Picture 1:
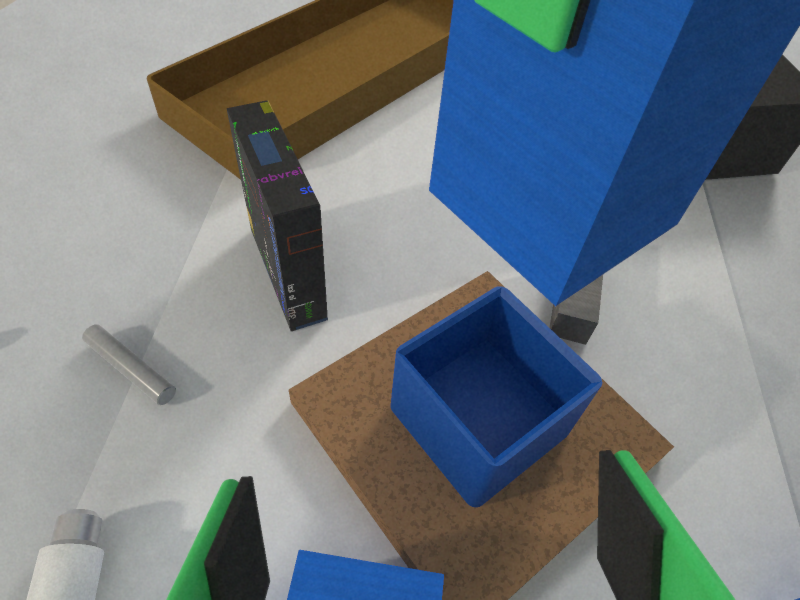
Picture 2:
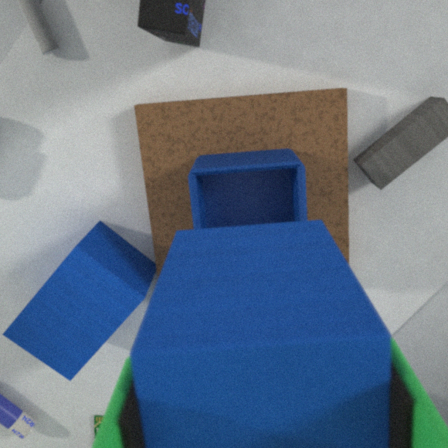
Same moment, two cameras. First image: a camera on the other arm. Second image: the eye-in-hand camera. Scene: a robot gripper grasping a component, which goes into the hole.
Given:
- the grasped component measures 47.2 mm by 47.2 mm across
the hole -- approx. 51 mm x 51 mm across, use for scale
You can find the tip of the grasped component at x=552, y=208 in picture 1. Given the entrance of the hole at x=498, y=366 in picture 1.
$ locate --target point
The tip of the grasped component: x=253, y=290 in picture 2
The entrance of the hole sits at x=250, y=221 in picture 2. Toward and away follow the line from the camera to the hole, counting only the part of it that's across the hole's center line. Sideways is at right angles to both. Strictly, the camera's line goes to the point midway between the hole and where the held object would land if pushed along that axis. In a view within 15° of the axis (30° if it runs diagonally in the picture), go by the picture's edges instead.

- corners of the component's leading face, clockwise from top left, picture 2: x=176, y=230, x=321, y=219, x=325, y=346, x=192, y=356
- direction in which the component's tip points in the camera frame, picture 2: [-0.01, -0.28, 0.96]
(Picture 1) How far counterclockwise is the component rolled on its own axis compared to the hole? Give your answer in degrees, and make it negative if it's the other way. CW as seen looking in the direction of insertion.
0
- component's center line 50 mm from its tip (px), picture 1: x=617, y=28
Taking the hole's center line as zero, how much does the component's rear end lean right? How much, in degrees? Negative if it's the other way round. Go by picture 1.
0
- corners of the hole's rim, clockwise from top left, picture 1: x=404, y=353, x=501, y=292, x=593, y=380, x=495, y=456
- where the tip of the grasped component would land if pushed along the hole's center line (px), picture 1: x=494, y=366
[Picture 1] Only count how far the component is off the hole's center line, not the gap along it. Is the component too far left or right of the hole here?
left
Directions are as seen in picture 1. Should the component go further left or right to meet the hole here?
right
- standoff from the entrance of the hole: 83.0 mm
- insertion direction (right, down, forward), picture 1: [-0.06, 0.60, 0.80]
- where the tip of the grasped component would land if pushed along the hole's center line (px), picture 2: x=247, y=219
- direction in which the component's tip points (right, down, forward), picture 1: [-0.06, 0.60, 0.80]
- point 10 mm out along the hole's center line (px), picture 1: x=503, y=352
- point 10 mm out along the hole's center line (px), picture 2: x=250, y=227
